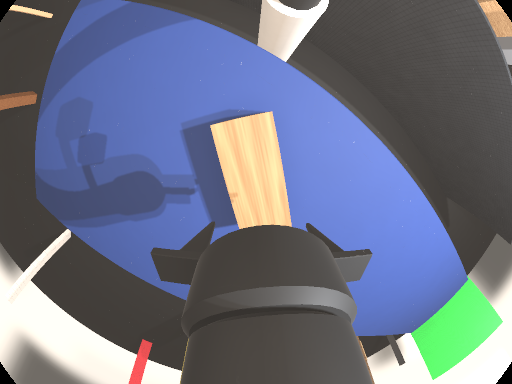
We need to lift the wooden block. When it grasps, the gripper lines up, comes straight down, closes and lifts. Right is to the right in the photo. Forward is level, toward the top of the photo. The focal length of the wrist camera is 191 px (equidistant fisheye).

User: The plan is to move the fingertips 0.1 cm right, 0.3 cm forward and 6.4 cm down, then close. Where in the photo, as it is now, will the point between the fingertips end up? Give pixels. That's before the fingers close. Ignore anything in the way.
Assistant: (259, 189)

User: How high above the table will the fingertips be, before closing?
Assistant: 7.5 cm

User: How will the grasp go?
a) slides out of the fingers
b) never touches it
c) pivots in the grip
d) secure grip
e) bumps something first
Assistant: b

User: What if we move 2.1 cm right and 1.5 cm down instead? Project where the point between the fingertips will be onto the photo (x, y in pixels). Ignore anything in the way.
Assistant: (285, 214)

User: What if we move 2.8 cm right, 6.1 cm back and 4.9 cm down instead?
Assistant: (283, 245)

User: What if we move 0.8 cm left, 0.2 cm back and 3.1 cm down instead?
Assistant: (251, 207)

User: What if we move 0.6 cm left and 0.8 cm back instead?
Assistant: (253, 233)

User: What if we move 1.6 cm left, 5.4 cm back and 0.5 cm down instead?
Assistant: (243, 269)

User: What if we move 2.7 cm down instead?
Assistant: (259, 207)

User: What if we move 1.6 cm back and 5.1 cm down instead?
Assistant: (258, 210)

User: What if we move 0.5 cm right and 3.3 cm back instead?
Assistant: (266, 256)
